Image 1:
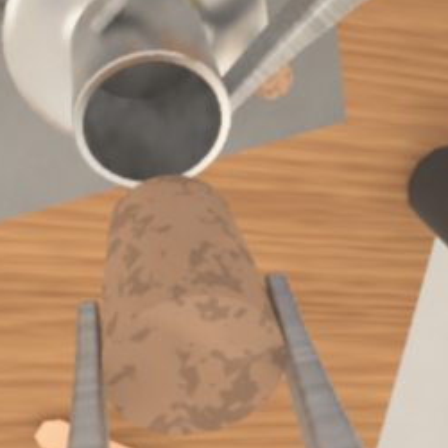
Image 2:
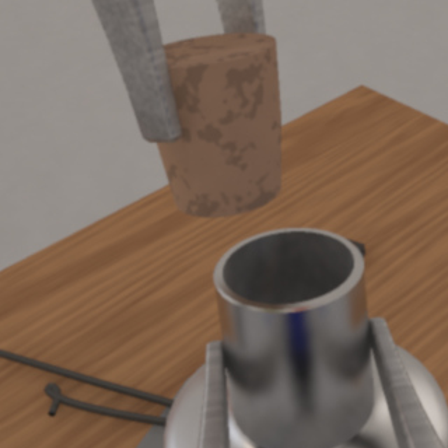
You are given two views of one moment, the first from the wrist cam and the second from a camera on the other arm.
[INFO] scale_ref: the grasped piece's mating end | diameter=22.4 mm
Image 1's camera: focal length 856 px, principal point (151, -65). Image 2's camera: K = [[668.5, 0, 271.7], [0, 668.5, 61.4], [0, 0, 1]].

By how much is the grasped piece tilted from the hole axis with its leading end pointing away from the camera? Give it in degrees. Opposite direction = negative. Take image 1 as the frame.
-1
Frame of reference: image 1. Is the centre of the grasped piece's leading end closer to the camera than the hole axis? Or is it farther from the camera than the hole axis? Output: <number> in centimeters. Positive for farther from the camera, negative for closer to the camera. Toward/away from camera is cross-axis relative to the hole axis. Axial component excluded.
1.11
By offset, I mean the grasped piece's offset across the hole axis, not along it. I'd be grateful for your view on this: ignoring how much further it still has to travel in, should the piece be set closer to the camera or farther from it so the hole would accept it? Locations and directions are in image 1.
closer
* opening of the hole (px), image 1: (152, 123)
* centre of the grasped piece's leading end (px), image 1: (169, 225)
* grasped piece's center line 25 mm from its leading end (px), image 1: (192, 357)
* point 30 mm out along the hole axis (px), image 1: (175, 248)
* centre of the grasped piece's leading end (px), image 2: (228, 192)
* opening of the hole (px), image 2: (288, 264)
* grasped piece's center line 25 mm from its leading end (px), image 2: (208, 58)
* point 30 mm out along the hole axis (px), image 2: (269, 102)
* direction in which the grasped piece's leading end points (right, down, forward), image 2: [0.12, 0.96, 0.24]
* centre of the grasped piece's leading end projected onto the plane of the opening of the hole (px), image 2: (236, 252)
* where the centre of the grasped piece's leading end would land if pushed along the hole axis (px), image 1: (161, 178)
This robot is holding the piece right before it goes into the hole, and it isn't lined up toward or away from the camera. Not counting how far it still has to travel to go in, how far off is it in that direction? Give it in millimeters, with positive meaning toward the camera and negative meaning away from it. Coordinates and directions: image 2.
-6.5 mm
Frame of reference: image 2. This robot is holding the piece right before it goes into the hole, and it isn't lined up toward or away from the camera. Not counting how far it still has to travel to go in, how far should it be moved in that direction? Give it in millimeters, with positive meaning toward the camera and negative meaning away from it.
+6.5 mm
